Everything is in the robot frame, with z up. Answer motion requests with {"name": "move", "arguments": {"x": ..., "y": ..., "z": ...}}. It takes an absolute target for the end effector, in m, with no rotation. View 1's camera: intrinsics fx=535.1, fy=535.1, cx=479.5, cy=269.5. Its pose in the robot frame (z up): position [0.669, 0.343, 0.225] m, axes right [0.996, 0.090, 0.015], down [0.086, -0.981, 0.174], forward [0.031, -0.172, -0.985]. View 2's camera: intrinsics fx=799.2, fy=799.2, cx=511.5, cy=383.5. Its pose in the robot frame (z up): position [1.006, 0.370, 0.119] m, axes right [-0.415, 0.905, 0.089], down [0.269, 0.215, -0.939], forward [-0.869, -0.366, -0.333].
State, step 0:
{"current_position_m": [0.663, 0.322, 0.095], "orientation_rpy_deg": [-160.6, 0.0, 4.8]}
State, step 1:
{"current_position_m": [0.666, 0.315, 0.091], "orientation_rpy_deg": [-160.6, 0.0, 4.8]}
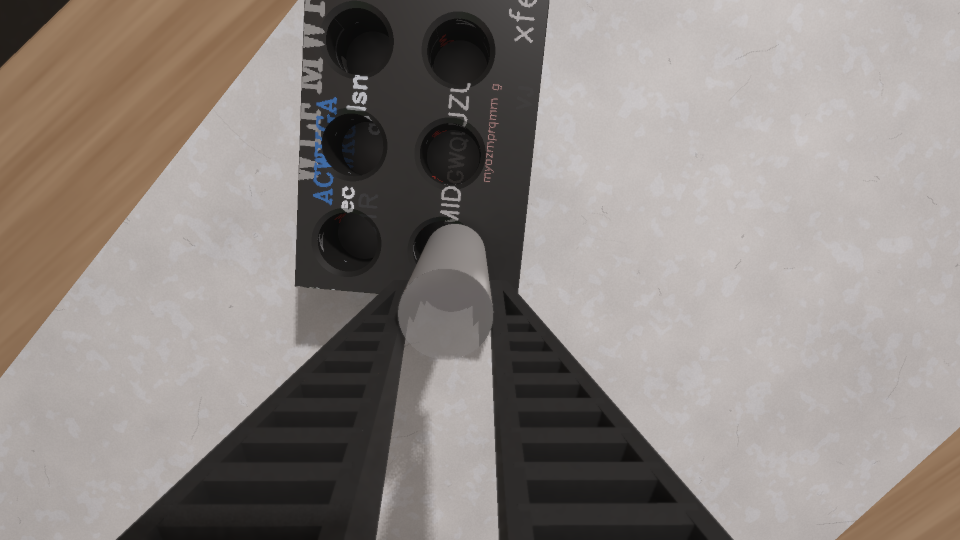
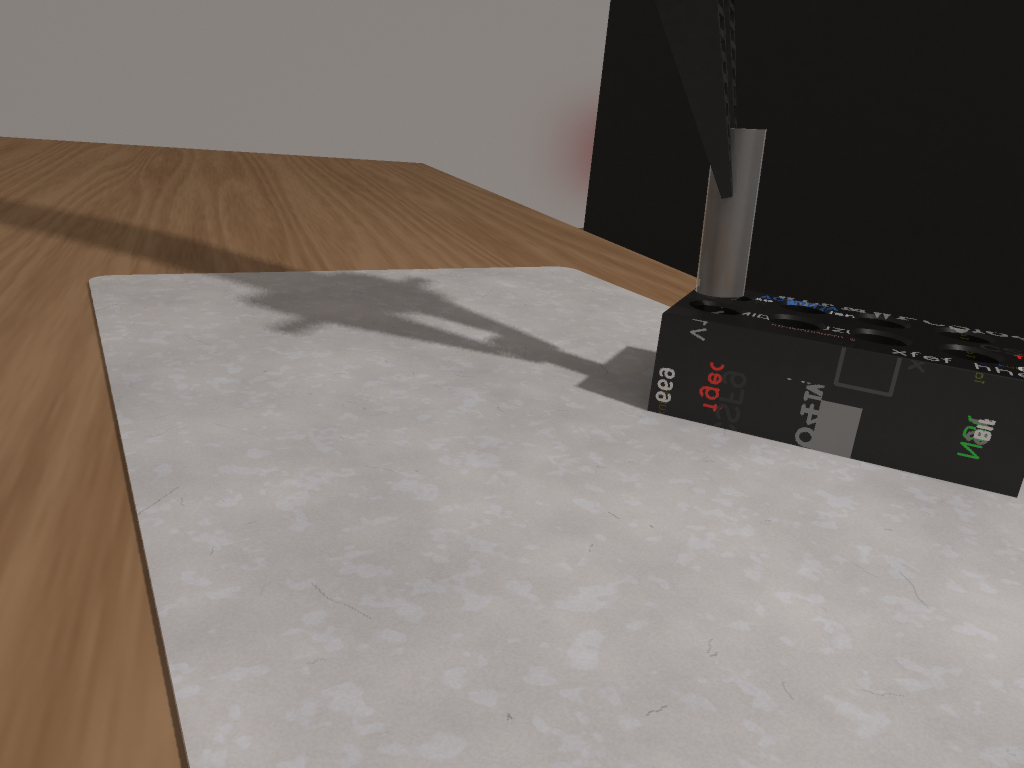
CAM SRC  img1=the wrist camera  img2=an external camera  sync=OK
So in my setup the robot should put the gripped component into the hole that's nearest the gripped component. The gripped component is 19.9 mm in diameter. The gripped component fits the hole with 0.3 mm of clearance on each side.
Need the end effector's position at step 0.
[0.663, 0.322, 0.095]
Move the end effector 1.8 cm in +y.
{"name": "move", "arguments": {"x": 0.666, "y": 0.333, "z": 0.091}}
